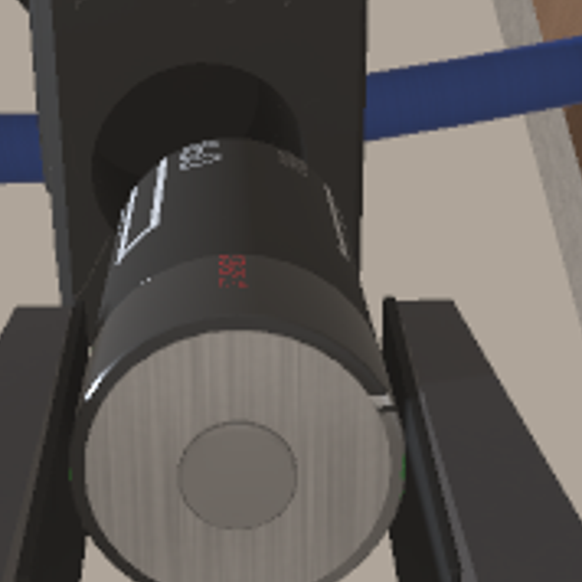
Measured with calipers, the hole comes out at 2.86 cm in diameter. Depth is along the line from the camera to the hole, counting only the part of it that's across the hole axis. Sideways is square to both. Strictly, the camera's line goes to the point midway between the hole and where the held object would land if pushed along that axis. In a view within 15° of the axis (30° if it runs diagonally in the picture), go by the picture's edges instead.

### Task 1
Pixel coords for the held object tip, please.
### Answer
(231, 248)
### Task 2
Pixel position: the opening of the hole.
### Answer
(200, 168)
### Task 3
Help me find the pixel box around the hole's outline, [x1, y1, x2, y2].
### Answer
[91, 63, 304, 266]
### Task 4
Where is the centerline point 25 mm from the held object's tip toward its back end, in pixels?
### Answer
(234, 338)
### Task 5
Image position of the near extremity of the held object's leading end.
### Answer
(190, 144)
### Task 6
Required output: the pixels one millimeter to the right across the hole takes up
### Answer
7.6
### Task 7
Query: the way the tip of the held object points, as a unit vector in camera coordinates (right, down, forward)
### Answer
[-0.02, -0.34, 0.94]
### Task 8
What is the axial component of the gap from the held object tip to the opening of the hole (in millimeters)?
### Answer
25.7
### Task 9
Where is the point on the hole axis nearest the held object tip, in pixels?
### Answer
(233, 247)
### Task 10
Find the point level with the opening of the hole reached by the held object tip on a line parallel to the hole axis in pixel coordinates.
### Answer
(198, 168)
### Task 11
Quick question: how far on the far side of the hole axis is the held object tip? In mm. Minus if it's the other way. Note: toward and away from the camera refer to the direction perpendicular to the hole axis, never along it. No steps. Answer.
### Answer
0.0
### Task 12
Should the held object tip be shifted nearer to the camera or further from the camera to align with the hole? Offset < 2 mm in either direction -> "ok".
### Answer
ok
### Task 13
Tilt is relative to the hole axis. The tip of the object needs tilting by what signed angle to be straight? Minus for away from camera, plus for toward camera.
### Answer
+7°
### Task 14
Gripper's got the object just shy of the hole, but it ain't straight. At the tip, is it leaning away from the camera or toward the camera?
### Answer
Away
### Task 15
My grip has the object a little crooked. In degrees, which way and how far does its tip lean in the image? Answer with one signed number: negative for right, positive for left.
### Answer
-7°
